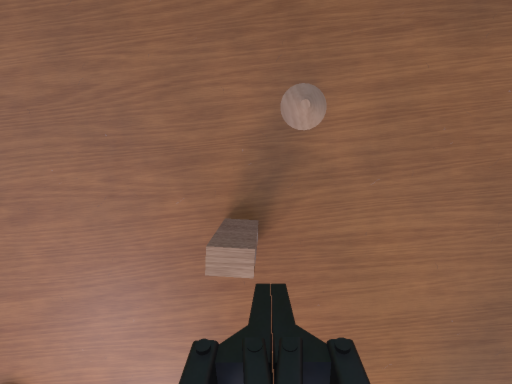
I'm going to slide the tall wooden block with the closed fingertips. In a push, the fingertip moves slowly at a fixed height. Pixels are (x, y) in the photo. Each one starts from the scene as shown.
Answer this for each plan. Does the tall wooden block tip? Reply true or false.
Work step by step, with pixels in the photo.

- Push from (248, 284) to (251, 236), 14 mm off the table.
Center of mass: (236, 243)
The push is 14 mm up, and the edge of the base is 14 mm past the center of mass.
Tipping takes table friction over about 1.0, and most tables have less.
Answer: false

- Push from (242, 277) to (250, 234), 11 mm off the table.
Center of mass: (236, 243)
The push is 11 mm up, and the edge of the base is 12 mm past the center of mass.
Tipping takes table friction over about 1.1, and most tables have less.
Answer: false
